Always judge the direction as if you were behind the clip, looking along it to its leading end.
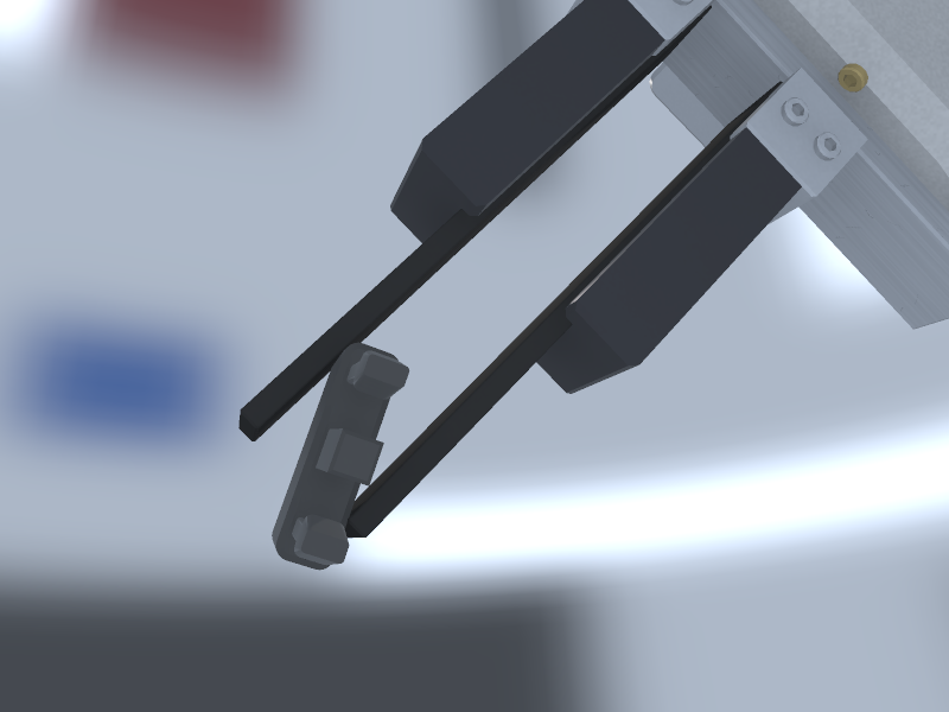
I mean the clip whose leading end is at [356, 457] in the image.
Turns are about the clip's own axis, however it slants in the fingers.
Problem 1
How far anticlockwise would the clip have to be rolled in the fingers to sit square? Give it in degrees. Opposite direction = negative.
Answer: 27
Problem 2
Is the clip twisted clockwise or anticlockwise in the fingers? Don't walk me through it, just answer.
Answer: Clockwise
